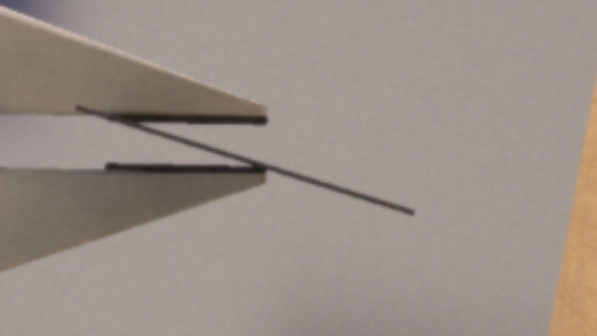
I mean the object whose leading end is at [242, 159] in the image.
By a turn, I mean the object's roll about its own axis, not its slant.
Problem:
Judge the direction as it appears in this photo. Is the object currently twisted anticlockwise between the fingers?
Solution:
no
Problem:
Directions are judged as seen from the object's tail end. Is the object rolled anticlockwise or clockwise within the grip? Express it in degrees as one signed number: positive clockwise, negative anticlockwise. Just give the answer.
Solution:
-16
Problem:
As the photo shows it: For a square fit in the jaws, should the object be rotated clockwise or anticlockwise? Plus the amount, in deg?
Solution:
16° anticlockwise
